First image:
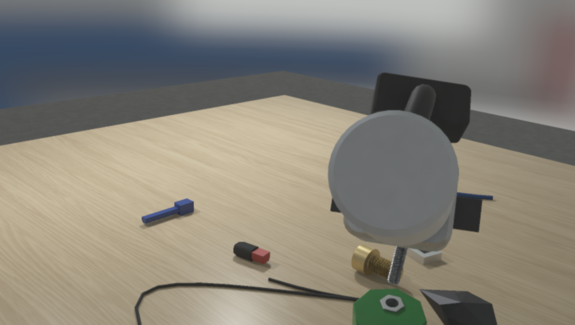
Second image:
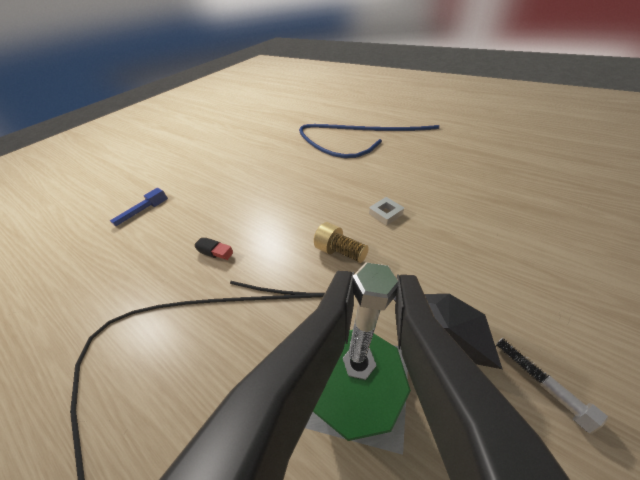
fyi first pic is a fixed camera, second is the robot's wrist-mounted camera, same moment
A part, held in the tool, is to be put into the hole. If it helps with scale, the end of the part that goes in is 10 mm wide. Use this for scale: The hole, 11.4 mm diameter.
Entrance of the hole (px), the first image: (392, 302)
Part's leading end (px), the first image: (393, 281)
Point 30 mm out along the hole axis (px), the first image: (394, 275)
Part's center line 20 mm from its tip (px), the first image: (398, 260)
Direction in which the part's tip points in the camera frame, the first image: [-0.16, 0.94, 0.31]
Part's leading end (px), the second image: (357, 354)
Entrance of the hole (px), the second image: (359, 361)
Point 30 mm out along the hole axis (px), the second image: (357, 351)
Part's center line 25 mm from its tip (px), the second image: (363, 332)
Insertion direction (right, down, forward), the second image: [0.14, 0.54, 0.83]
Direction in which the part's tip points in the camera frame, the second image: [-0.02, 0.71, 0.70]
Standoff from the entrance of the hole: 23.3 mm
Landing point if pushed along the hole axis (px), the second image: (358, 361)
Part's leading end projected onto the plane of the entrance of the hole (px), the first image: (391, 302)
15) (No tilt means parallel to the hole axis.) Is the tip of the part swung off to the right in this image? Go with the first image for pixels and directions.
No.
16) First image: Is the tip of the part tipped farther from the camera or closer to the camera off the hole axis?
Closer
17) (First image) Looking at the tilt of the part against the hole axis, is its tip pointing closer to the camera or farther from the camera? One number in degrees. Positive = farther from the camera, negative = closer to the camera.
-13
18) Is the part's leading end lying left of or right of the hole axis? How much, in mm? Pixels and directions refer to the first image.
0.3 mm left
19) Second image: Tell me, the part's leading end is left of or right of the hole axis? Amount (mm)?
0.3 mm left
